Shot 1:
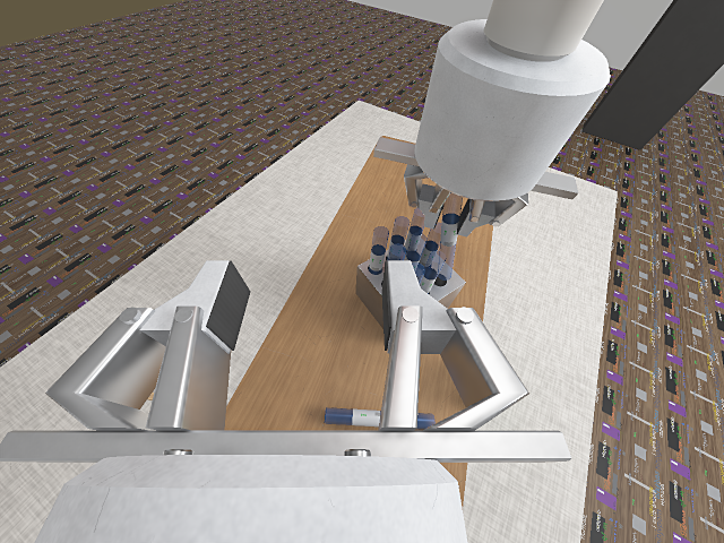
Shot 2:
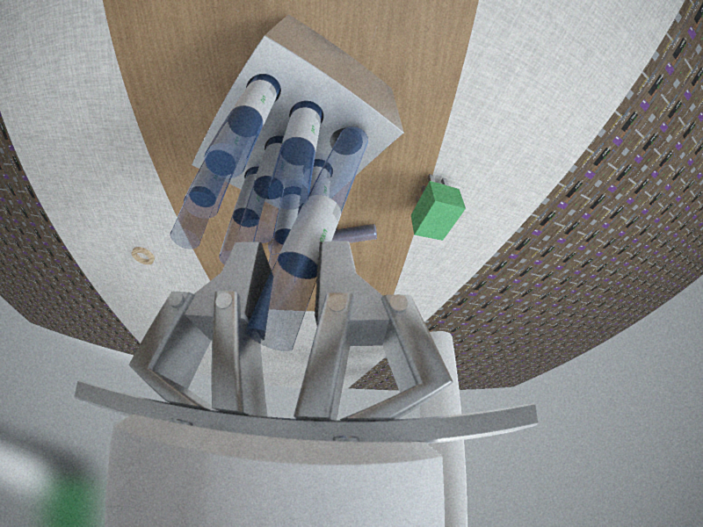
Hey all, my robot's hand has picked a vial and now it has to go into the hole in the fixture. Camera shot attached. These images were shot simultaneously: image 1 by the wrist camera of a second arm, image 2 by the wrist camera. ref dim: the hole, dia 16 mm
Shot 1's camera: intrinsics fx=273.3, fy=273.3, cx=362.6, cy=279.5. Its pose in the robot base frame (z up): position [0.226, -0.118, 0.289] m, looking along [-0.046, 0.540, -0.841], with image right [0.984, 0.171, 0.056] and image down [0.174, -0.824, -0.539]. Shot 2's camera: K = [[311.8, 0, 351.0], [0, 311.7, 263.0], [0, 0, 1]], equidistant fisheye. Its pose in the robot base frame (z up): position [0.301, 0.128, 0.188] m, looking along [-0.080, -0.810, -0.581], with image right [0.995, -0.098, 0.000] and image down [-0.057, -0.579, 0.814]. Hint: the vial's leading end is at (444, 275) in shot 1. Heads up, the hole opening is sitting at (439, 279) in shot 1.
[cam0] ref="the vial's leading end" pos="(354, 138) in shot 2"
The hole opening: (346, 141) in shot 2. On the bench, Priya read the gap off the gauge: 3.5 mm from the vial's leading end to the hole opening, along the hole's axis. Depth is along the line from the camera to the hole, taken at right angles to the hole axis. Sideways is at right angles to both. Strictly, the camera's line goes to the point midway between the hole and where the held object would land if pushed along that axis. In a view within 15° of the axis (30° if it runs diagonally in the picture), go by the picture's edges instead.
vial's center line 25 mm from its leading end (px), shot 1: (446, 259)
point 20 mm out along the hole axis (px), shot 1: (445, 268)
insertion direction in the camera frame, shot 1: [-0.06, 0.54, 0.84]
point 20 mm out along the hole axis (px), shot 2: (345, 165)
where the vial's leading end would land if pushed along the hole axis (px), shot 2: (354, 134)
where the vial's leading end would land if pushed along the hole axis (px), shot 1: (443, 277)
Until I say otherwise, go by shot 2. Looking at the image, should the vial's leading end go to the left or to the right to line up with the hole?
left
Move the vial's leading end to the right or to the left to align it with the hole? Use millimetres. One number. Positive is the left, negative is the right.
3.9
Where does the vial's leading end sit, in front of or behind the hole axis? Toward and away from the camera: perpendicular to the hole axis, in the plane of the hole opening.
in front
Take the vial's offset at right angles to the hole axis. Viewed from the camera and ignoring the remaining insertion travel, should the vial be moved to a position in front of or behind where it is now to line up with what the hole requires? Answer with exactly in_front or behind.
behind
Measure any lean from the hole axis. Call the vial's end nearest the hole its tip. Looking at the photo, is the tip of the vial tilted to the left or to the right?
To the right.
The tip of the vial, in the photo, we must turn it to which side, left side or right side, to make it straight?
left
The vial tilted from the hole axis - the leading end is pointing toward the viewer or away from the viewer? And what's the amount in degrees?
0.7 degrees away
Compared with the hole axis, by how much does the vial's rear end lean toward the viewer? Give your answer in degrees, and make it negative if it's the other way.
0.7
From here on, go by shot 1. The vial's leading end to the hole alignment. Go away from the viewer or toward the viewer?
toward
